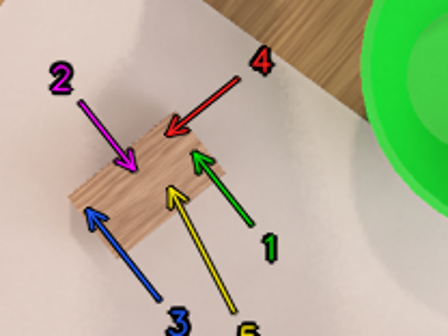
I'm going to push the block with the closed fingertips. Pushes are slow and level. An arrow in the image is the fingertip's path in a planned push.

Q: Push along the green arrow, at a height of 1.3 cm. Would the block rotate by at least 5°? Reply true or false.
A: true
